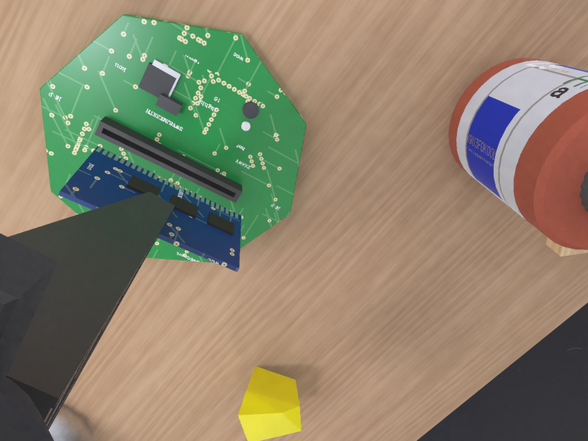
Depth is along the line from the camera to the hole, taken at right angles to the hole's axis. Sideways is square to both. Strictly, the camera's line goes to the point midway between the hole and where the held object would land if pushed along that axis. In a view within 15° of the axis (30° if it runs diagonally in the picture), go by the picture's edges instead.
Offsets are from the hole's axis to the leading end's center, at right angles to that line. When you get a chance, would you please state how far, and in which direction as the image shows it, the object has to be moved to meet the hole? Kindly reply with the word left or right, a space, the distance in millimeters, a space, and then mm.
left 2.6 mm
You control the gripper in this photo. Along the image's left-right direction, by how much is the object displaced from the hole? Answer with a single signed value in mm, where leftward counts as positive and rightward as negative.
-2.6 mm
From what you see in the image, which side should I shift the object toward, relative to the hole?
The left
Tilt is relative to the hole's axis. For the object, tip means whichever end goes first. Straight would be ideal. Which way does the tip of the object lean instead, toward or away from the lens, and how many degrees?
Toward the lens, 3°
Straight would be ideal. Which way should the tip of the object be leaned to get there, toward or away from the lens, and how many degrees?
Away from the lens, 3°
